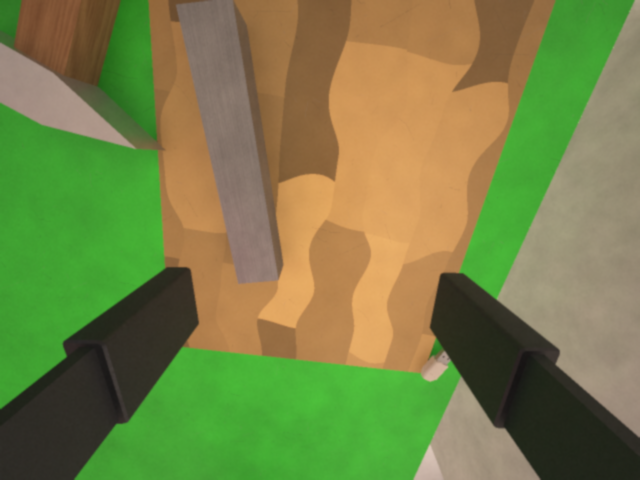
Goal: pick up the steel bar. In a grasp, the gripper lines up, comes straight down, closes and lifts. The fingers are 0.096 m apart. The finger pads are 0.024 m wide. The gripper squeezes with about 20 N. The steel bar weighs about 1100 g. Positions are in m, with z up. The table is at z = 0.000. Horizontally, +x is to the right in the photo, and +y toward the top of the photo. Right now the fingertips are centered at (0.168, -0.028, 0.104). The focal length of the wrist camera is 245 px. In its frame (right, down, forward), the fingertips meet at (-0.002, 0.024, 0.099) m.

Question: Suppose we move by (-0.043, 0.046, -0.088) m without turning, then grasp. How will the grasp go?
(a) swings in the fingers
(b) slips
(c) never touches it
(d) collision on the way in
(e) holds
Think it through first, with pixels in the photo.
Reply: Open fingertips: (182, 168) and (323, 172)
Their height above the table: 0.016 m
Way in: clear.
The fingers overlap it by 0.012 m from their tips.
Width at the pads: 0.031 m
Once gripped, the pads press on it about 5° from head-on.
Weight: about 1100 g
Center of mass: (242, 164), 0.004 m horizontally from the middle of where it's gripped
The pads can hold that.
Answer: e

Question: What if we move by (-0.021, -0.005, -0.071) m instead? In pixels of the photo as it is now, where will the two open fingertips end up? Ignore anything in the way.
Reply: (215, 248) and (356, 251)

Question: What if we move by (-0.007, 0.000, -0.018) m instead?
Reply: (197, 276) and (401, 280)

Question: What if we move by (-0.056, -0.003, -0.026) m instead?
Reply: (110, 275) and (301, 279)

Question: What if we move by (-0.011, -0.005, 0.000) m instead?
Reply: (169, 307) and (404, 311)

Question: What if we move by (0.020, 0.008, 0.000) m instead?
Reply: (242, 278) and (486, 283)

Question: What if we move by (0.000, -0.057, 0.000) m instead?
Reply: (215, 402) and (416, 405)

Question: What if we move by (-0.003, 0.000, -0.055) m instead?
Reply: (233, 249) and (389, 252)

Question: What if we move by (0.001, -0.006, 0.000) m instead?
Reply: (201, 311) and (434, 315)
